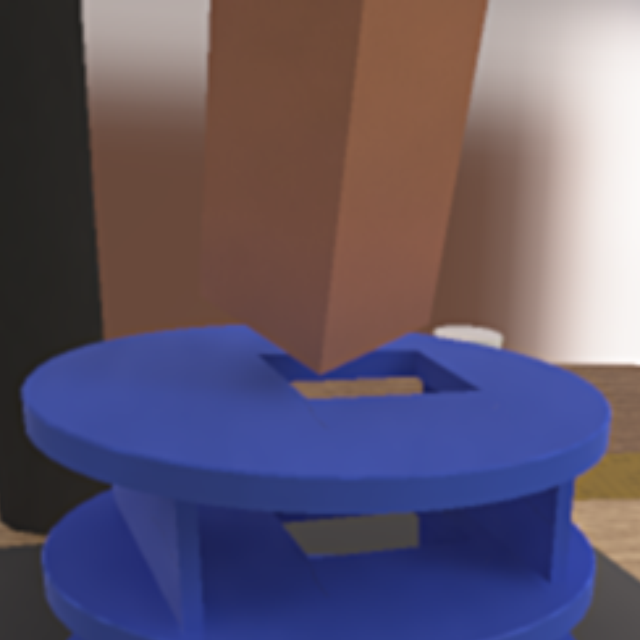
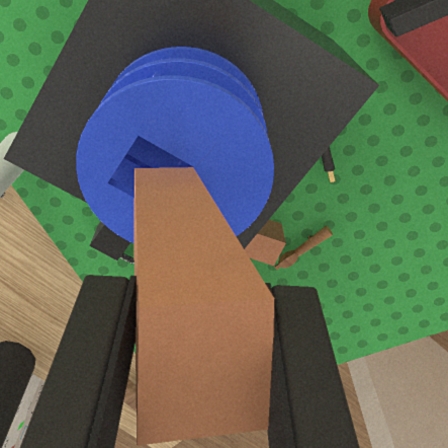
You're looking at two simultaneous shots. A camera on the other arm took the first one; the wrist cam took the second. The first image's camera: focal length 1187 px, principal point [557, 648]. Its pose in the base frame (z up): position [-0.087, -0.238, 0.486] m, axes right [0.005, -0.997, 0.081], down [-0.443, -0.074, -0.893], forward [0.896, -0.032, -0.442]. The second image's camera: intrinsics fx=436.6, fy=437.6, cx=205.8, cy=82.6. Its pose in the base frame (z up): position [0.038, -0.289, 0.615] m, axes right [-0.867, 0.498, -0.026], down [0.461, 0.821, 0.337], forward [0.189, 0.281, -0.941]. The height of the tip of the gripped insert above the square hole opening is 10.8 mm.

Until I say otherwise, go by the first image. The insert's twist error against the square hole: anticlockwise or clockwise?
The twist error is anticlockwise.

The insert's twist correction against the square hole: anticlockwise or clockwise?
The twist correction is clockwise.

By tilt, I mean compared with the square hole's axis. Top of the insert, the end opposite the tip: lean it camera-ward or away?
Away

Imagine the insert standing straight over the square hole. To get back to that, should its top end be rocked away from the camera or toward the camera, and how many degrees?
Away from the camera, 20 degrees.

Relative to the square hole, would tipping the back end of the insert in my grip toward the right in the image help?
No

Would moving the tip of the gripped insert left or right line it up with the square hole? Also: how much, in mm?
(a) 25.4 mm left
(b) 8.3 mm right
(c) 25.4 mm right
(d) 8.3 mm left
b

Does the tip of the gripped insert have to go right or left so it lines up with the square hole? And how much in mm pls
Right, 8.3 mm

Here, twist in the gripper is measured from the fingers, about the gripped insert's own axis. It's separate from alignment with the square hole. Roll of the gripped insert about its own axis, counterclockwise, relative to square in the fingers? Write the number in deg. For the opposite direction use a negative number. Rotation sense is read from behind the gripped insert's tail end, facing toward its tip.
2

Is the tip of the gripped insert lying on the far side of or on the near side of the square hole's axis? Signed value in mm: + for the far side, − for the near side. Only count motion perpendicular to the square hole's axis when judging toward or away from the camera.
-2.9

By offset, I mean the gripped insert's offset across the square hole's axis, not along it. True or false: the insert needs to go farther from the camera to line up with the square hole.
True

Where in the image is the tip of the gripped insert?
[317, 310]

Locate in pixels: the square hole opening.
[366, 372]

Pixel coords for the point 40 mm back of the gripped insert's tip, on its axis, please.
[344, 66]

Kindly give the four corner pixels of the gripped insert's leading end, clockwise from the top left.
[199, 295], [315, 253], [428, 324], [320, 374]

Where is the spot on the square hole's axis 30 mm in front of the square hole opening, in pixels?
[368, 189]

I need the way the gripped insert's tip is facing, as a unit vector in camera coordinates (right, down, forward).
[-0.24, 0.68, 0.69]

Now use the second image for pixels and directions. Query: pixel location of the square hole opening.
[150, 175]

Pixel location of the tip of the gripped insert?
[163, 196]

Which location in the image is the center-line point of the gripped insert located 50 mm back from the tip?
[174, 239]

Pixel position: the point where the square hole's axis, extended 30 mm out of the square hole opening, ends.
[139, 214]

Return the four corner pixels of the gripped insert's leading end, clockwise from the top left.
[134, 168], [193, 167], [192, 224], [133, 227]

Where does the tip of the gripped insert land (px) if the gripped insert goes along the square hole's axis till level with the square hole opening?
[166, 183]

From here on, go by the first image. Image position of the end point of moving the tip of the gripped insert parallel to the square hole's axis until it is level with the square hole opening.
[317, 374]

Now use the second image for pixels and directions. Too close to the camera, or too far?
Too far.

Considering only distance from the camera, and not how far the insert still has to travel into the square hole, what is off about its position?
It is too far from the camera
